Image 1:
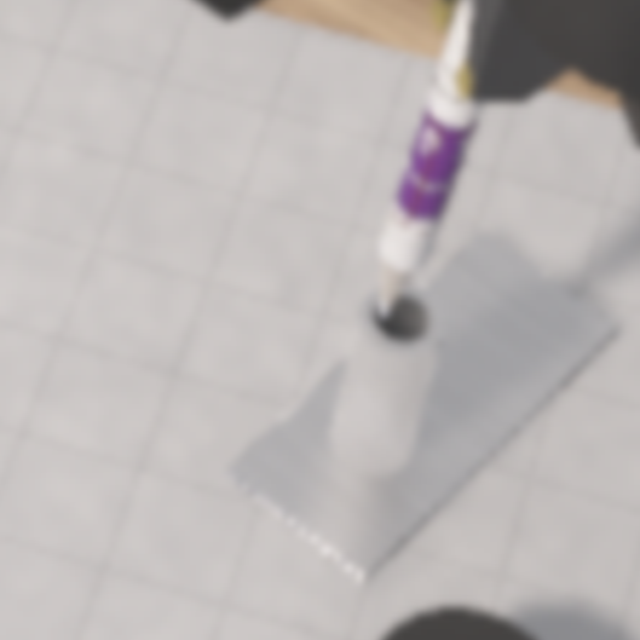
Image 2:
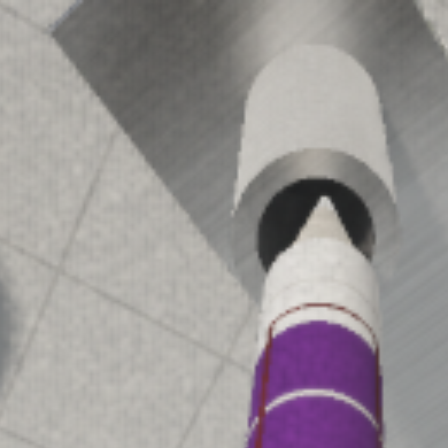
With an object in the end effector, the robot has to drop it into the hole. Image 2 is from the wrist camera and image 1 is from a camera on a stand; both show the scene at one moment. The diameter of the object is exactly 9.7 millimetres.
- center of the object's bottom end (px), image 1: [381, 314]
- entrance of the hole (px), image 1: [401, 318]
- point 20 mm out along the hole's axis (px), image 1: [417, 256]
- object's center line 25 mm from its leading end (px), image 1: [408, 237]
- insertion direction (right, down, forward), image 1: [-0.05, 0.59, 0.80]
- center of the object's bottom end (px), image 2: [325, 202]
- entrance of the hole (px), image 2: [315, 241]
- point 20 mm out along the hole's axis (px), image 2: [317, 320]
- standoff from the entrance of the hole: 1.2 mm
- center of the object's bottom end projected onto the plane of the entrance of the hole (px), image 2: [325, 198]
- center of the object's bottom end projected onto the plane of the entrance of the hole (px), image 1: [381, 317]

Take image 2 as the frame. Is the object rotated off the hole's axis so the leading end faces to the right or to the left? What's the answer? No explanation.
right

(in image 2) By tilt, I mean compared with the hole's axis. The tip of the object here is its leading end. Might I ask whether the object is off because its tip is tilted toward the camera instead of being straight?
Yes

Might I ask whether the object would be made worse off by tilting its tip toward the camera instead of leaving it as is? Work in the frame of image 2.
Yes

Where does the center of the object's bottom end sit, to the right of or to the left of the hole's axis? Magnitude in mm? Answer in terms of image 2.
right, 1.0 mm

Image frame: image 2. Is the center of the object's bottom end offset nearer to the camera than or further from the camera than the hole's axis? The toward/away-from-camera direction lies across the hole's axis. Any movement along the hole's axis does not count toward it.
nearer
